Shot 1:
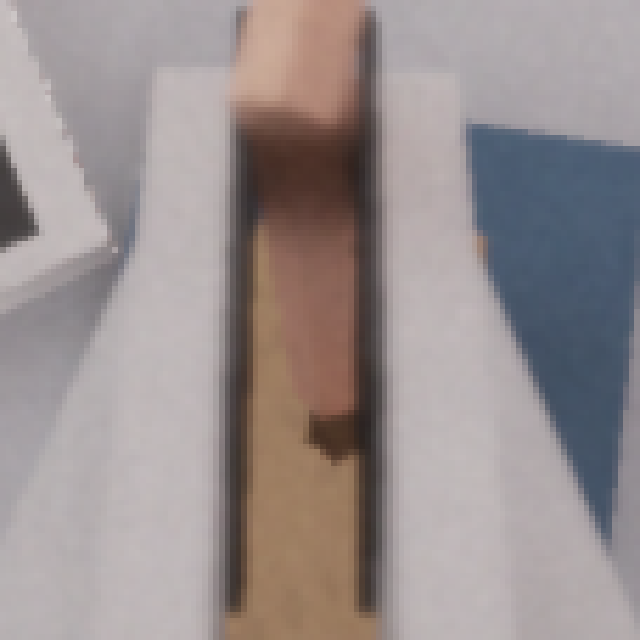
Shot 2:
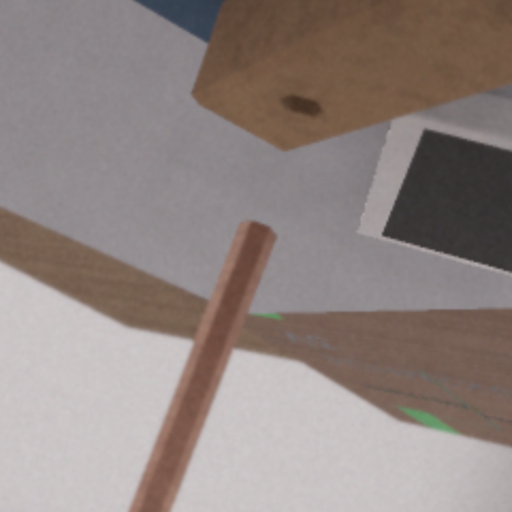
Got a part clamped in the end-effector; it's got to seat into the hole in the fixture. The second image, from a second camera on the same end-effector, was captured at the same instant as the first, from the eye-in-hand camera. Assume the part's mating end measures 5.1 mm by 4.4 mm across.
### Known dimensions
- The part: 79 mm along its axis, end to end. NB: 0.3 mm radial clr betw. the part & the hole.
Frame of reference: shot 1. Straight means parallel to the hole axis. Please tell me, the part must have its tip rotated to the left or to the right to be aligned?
To the right.
